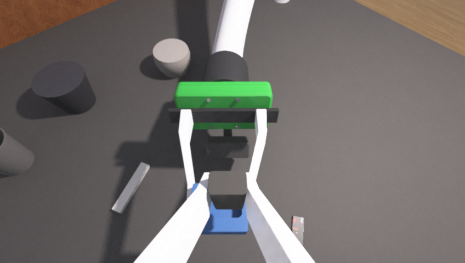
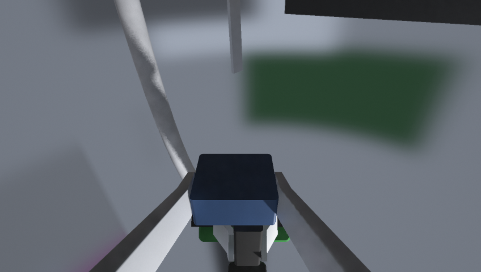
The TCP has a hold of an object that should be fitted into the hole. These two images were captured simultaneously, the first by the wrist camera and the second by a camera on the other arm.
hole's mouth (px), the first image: [227, 207]
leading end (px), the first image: [229, 200]
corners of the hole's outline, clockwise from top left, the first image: [212, 197], [241, 197], [242, 217], [211, 217]
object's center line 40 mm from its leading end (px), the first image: [227, 185]
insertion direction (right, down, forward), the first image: [0.00, 0.50, 0.87]
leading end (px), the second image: [248, 223]
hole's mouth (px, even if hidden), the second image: [245, 198]
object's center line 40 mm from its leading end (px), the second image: [247, 253]
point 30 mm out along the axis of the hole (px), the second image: [245, 227]
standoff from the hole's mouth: 26 mm
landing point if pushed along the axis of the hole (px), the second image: [248, 197]
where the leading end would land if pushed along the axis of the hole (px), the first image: [229, 207]

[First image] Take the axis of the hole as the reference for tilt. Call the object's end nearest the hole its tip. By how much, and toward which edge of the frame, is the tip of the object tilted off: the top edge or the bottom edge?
2° toward the top edge

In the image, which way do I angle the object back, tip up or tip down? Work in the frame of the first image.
Tip down

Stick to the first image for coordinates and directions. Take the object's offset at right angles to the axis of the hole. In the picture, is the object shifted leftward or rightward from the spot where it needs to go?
It's shifted rightward.

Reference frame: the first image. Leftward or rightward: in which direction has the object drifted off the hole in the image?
Rightward

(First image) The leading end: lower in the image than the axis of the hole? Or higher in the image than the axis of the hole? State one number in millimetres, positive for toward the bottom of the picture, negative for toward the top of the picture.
0

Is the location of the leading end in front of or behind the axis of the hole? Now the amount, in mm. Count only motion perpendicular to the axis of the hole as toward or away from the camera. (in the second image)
behind, 1 mm
